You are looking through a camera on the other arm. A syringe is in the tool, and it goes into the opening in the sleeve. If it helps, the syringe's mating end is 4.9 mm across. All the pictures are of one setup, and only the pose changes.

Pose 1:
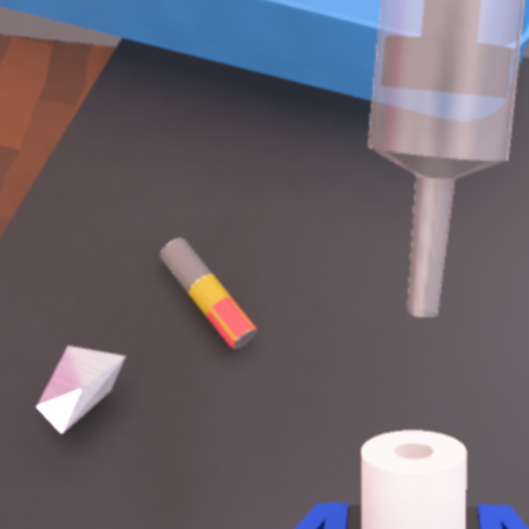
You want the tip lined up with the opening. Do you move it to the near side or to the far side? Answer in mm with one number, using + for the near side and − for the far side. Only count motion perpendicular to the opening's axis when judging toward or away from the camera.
2
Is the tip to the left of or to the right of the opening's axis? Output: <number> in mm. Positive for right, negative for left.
1
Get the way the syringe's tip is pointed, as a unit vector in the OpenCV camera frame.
[-0.09, 0.99, 0.09]

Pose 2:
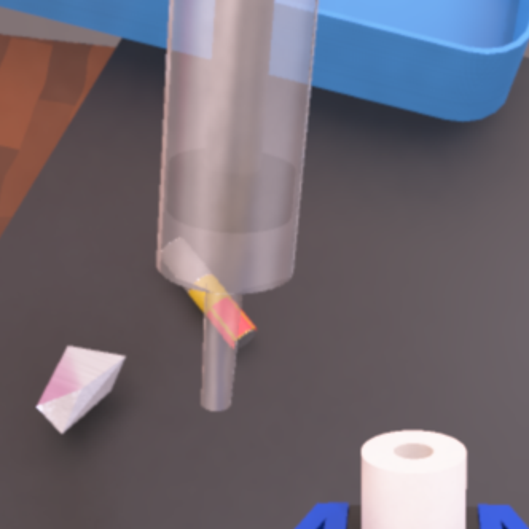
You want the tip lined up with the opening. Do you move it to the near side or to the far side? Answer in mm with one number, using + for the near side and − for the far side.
12
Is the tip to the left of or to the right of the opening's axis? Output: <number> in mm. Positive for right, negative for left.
-26
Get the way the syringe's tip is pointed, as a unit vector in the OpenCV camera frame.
[-0.12, 0.95, 0.30]

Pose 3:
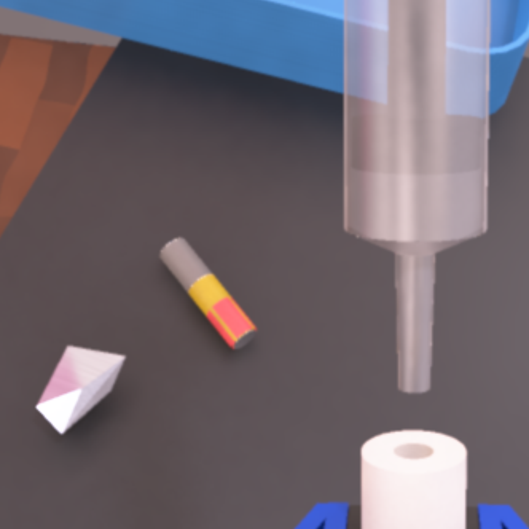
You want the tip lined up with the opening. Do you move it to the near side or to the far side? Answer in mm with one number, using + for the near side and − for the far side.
0
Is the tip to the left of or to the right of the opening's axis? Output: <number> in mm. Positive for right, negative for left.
0
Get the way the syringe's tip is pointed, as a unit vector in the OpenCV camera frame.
[-0.01, 0.99, 0.13]

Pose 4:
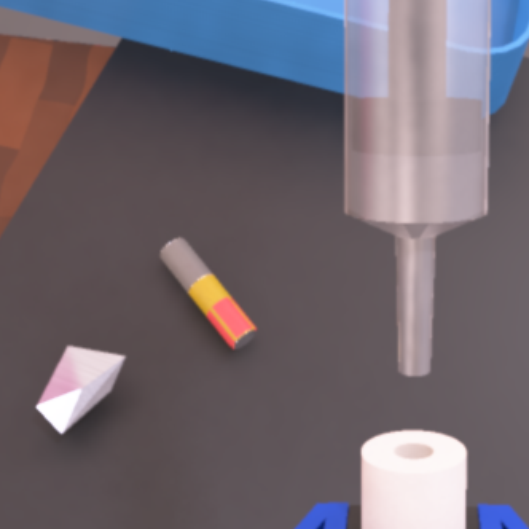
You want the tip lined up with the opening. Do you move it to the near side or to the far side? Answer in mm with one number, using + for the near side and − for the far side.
0
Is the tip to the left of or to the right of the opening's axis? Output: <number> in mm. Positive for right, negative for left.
0
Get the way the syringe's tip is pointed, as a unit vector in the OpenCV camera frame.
[-0.01, 0.99, 0.13]

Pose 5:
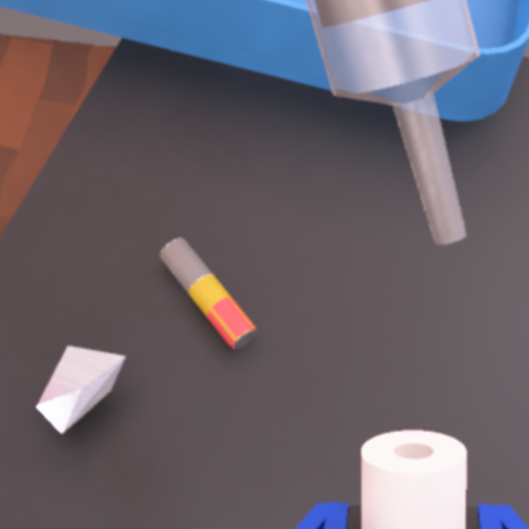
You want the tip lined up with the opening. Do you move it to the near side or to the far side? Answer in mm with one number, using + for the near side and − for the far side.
-4
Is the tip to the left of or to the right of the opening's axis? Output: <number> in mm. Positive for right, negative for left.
4
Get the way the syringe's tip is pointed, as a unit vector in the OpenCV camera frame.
[0.26, 0.94, 0.21]

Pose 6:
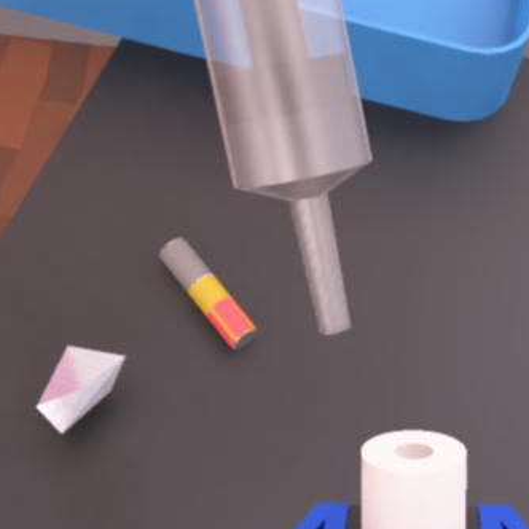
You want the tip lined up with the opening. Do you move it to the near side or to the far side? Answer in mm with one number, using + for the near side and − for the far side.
3
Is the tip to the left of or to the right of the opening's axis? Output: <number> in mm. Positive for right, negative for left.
-10
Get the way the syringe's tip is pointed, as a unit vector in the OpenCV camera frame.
[0.19, 0.98, 0.10]

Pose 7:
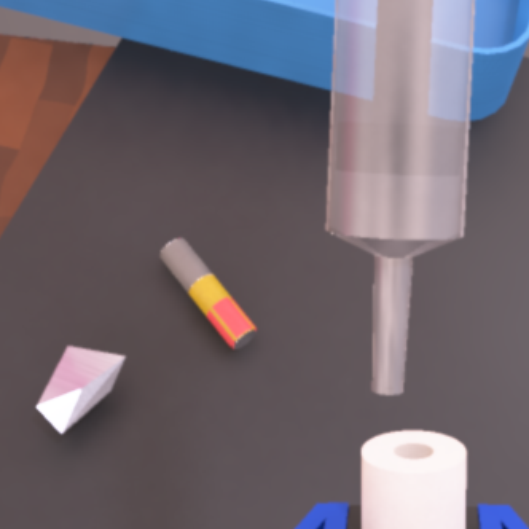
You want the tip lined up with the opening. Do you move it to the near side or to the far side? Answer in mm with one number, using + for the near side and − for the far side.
2
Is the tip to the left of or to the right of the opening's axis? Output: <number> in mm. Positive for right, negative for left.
-3
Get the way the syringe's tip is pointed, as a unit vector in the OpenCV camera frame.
[-0.05, 1.00, 0.05]

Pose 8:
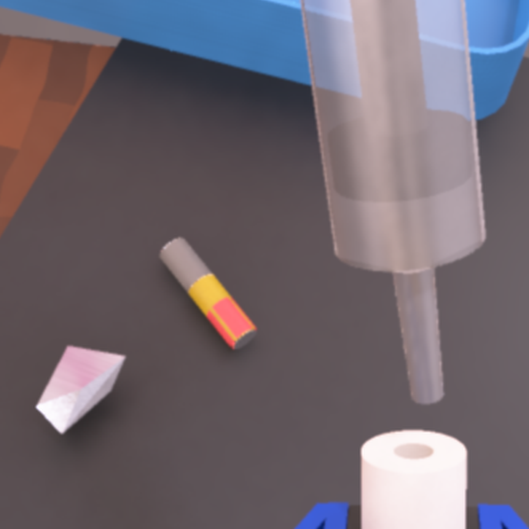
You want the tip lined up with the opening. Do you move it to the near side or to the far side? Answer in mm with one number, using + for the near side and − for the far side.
-4
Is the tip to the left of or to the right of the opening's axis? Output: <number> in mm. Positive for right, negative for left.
2
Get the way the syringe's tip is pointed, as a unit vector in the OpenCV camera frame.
[0.11, 0.95, 0.31]
